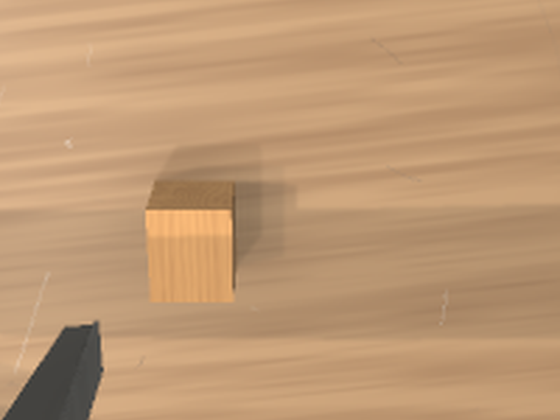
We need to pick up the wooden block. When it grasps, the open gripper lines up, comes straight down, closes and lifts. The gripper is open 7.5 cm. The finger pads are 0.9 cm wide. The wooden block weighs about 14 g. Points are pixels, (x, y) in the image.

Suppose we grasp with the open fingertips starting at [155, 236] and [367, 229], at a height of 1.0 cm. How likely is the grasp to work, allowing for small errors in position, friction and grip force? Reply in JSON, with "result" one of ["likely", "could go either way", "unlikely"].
{"result": "could go either way"}
